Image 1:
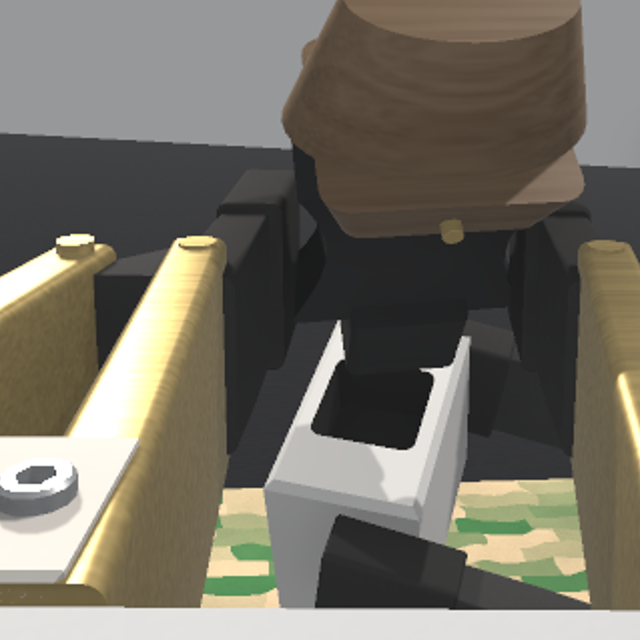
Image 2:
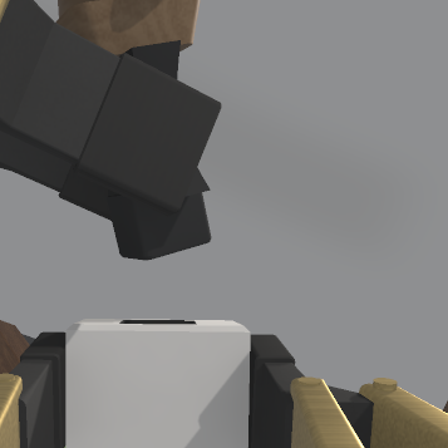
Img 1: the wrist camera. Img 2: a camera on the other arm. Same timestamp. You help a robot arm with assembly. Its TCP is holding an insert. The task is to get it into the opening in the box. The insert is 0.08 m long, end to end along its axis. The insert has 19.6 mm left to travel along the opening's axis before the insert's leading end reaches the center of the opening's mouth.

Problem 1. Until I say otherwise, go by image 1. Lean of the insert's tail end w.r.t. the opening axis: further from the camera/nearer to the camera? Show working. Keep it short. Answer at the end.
If it were straight, the insert would be seen about 47° from end-on
It's seen about 32° from end-on
Its tail end leans 47 - 32 = 15° nearer to the camera, so its tip points further from the camera
Answer: Nearer

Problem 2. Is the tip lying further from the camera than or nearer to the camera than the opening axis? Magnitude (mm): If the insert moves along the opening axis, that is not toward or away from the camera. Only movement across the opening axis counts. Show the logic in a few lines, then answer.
Image 1: tip at (393, 325), opening at (374, 402)
Image 2: tip at (165, 249), opening at (158, 322)
Let g be the gap along the axis, d the offset away from image 1's camera, and s the offset to the right in image 1
s ≈ 4.2 mm
In image 1 it looks 13.6 mm out along the axis: 0.68 g + 0.74 d - 0.01 s = 13.6
In image 2 it looks 19.4 mm out along the axis: 1.0 g + 0.02 d - 0.05 s = 19.4
Solving: g = 19.6 mm, d = 0.4 mm
Answer: Further, 0.4 mm

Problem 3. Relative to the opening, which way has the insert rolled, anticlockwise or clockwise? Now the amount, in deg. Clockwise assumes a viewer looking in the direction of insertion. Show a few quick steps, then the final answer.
Across its tip, its midline runs from (342, 329) to (443, 321)
Matched to the opening, that would run from (344, 311) to (442, 339)
So it's rolled about 24° anticlockwise
Answer: Anticlockwise, 24°

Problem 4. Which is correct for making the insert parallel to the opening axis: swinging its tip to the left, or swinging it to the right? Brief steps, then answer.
Tip at (393, 325)
50 mm back along its center line: (430, 150)
If it were straight, that would be at (386, 92)
The difference has a component of 39.3 px to the right
At about 6.53 px/mm, that's 39.3 / 6.53 = 6.0 mm
Its tail end leans asin(6.0 / 50) = 7° that way, so its tip points to the left
Answer: Right

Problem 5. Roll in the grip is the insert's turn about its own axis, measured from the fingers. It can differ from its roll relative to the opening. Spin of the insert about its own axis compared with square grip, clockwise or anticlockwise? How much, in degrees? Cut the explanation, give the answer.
Anticlockwise, 10°

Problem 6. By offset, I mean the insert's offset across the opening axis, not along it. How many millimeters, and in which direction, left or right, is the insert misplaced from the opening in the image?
4.2 mm, right

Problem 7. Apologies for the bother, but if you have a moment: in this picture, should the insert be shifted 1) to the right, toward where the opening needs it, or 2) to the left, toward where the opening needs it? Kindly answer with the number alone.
2

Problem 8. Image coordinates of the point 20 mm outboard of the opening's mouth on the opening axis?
(370, 326)

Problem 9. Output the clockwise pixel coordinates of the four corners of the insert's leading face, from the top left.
(337, 286), (434, 279), (452, 366), (349, 375)

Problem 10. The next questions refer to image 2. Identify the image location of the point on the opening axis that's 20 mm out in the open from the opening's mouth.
(159, 249)

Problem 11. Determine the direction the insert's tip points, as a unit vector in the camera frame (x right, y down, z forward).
[0.22, 0.94, 0.25]

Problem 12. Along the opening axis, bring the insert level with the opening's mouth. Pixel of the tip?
(164, 322)

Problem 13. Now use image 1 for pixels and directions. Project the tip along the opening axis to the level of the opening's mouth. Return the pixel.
(395, 399)
